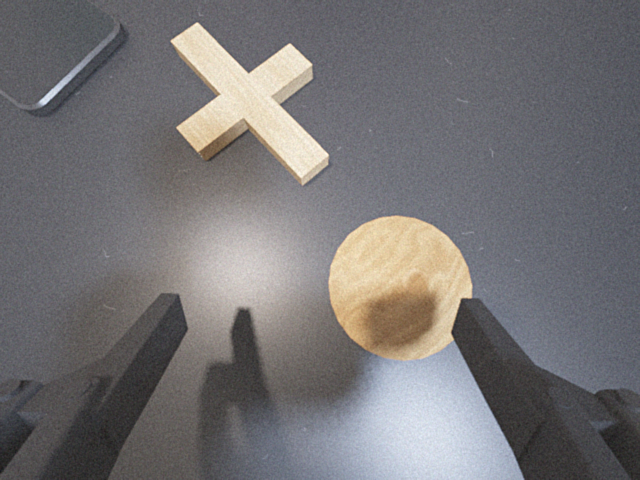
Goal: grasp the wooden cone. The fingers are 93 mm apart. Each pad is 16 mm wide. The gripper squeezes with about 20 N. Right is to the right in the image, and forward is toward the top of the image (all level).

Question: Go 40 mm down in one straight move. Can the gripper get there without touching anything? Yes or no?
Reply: No
